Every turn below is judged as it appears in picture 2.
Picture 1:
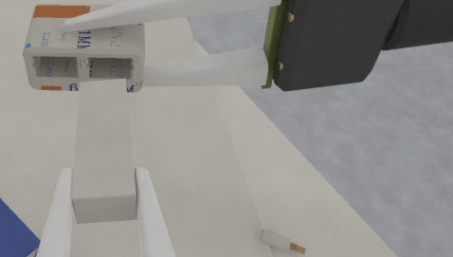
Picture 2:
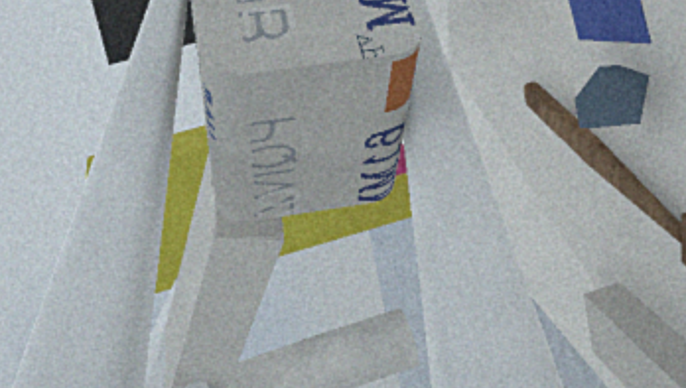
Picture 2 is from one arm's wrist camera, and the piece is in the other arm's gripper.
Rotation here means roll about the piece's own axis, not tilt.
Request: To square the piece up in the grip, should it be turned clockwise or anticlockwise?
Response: Anticlockwise
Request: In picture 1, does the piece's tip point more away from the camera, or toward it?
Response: Away
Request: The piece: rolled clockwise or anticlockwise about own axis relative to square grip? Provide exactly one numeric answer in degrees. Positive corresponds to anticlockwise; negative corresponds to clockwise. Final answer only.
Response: -4.9
